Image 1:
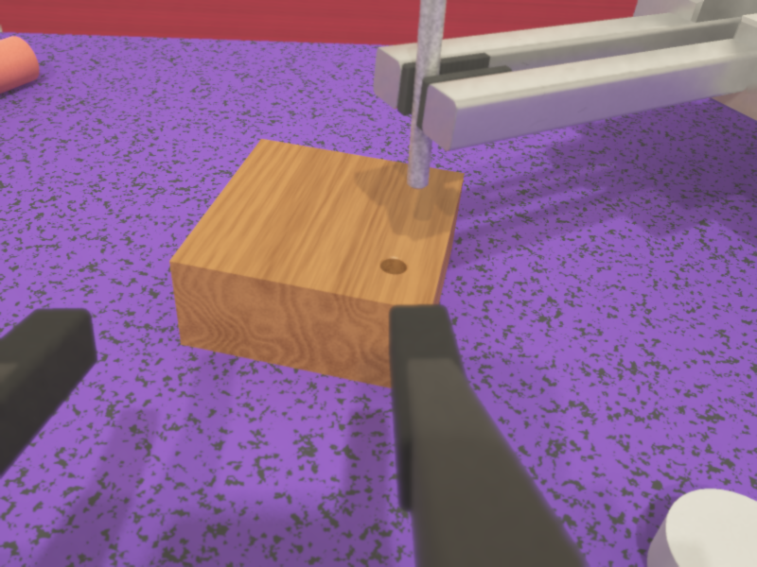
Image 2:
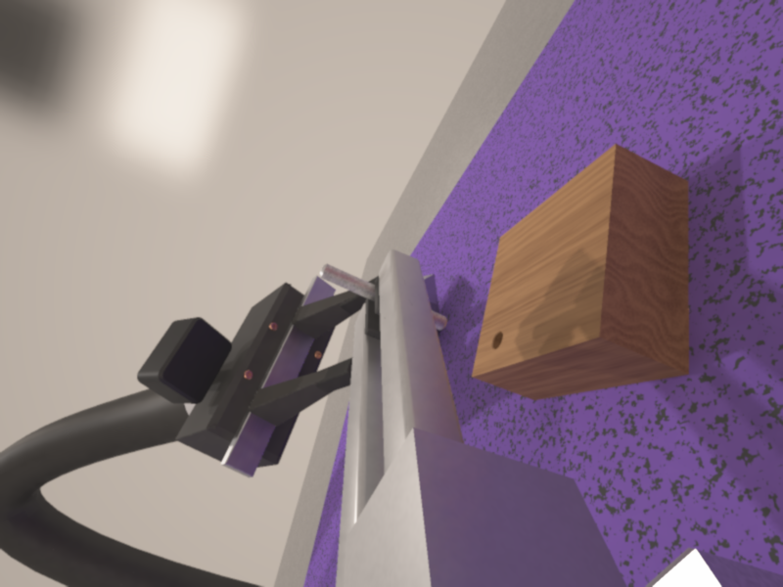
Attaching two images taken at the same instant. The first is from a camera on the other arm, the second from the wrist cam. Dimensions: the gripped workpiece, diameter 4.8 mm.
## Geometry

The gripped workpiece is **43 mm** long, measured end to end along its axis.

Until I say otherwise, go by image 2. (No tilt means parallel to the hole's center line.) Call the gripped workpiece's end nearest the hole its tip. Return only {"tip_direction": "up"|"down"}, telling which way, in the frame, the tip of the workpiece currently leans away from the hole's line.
{"tip_direction": "down"}

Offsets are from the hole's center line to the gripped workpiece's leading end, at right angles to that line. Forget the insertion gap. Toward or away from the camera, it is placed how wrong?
Too much toward the camera

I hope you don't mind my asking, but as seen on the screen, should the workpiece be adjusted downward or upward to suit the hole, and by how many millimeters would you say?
Upward, 2 mm
